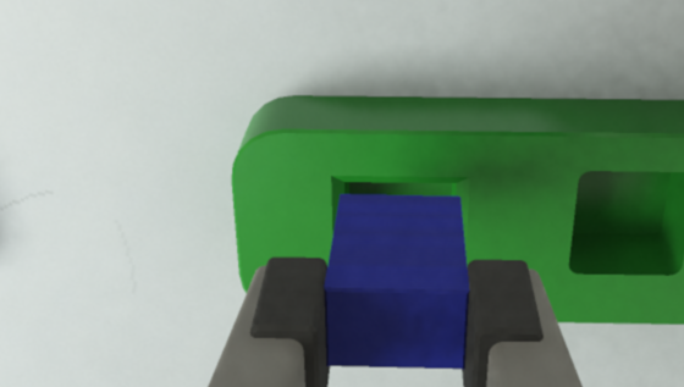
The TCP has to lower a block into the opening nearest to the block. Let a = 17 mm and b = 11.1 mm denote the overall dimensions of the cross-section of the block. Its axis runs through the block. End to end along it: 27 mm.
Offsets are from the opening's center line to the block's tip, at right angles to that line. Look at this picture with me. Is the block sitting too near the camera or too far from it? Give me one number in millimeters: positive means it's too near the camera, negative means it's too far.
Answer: +5.9 mm
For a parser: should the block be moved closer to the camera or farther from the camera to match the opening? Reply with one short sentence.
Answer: It should be moved farther from the camera.
